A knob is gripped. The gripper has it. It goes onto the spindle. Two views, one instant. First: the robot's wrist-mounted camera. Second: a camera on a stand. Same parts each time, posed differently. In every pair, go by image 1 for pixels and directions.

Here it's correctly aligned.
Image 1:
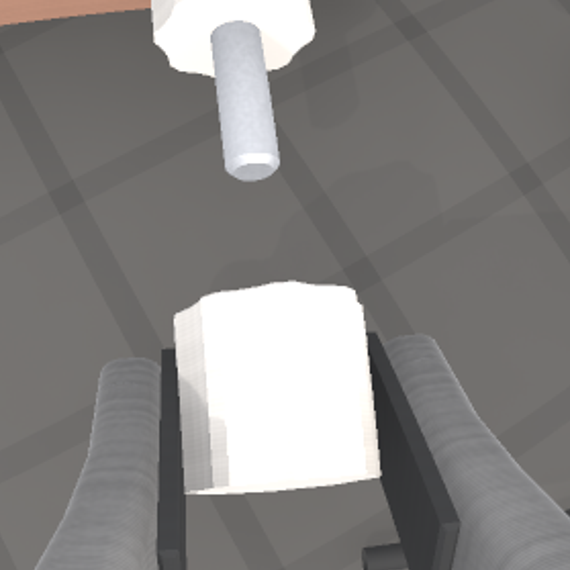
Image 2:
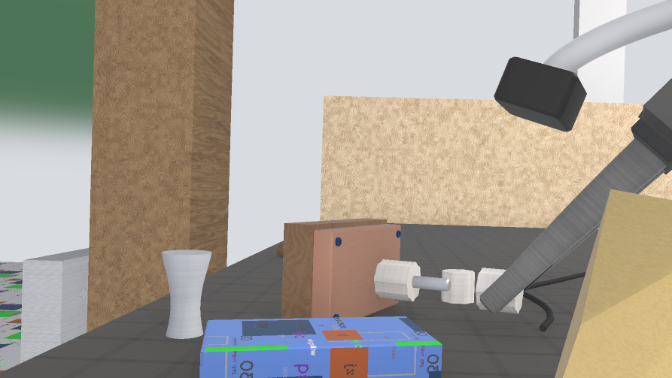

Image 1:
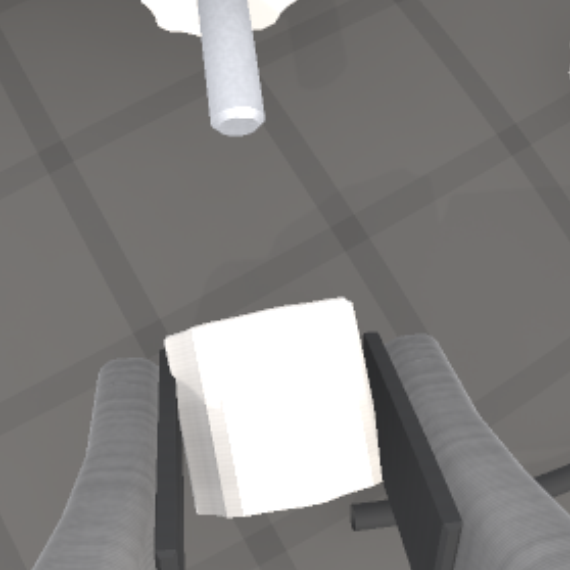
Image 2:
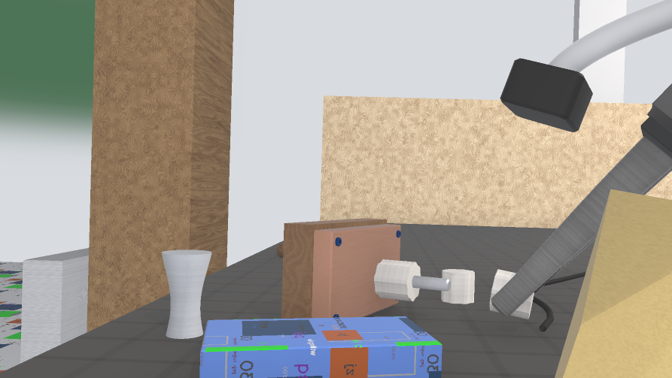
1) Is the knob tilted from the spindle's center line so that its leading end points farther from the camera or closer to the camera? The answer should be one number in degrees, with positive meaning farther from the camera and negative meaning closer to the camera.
-9
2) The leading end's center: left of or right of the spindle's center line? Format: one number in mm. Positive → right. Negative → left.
0.0
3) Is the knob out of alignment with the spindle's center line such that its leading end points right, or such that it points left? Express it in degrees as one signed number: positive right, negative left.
-6
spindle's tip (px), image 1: (238, 126)
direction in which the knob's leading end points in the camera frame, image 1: [-0.18, -0.97, 0.18]
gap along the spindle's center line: 25.1 mm

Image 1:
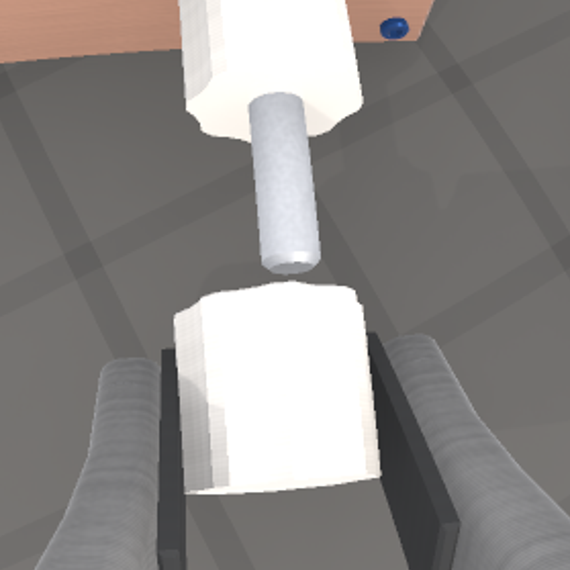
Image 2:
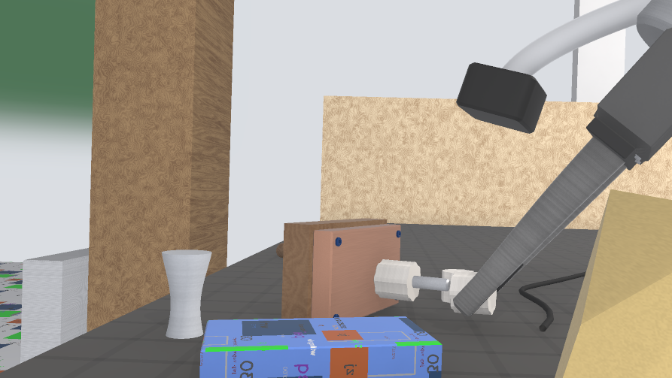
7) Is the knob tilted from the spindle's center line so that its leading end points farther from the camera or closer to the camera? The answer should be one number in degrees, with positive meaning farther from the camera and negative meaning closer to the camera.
+3
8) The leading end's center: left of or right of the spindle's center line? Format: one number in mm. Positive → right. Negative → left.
-3.1
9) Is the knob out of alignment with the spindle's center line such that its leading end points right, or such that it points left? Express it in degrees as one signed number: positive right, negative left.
-2
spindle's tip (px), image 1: (291, 268)
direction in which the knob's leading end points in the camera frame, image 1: [-0.04, -0.94, 0.34]
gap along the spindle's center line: 4.2 mm

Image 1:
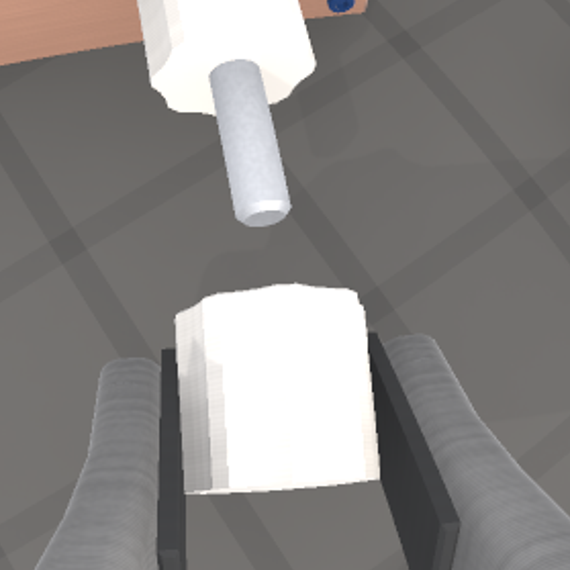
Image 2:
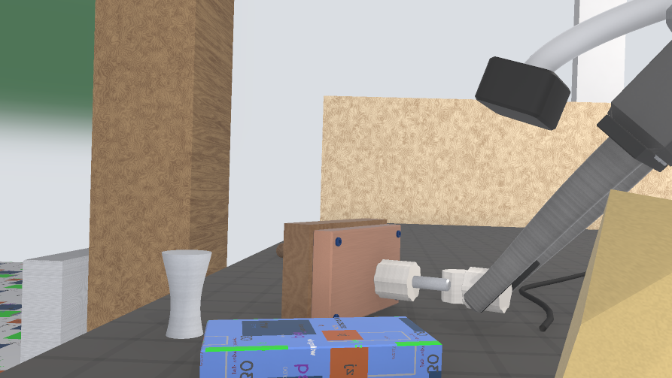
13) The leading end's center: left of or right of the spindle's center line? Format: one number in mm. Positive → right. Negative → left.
-1.4
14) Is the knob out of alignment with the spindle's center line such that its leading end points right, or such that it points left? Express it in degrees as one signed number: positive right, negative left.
+5
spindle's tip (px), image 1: (264, 218)
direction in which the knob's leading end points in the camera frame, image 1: [-0.03, -0.95, 0.32]
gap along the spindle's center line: 11.7 mm
